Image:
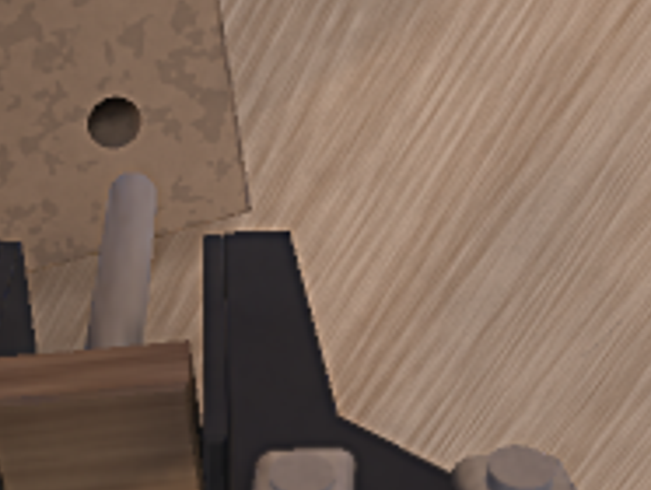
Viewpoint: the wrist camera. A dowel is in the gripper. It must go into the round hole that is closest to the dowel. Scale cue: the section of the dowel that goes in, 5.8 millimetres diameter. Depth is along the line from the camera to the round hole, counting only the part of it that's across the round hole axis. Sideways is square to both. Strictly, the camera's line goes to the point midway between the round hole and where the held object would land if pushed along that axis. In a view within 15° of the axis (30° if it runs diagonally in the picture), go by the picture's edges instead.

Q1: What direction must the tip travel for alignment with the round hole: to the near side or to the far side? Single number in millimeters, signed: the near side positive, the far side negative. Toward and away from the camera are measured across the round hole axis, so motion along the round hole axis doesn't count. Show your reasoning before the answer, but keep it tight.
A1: Tip at [132, 193], round hole at [114, 122]
Gap along the axis ≈ 12.2 mm
Pushed straight in, it lands at [112, 156]
Its miss has a component of 27.8 px to the far side
Scale that way ≈ 7.09 px/mm
Offset = 27.8 / 7.09 = 3.9 mm
=> +3.9
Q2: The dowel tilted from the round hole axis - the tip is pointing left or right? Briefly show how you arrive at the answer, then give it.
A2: Tip at [132, 193]
50 mm back along its center line: [101, 459]
If it were straight, that would be at [260, 426]
The difference has a component of 154.4 px left
At about 11.6 px/mm, that's 154.4 / 11.6 = 13.3 mm
Its tail end leans asin(13.3 / 50) = 15° that way, so its tip points right
=> Right
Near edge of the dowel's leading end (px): [122, 174]
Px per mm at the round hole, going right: 7.7
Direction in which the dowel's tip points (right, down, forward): [-0.02, -0.54, 0.84]
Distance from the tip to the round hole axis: 4.6 mm
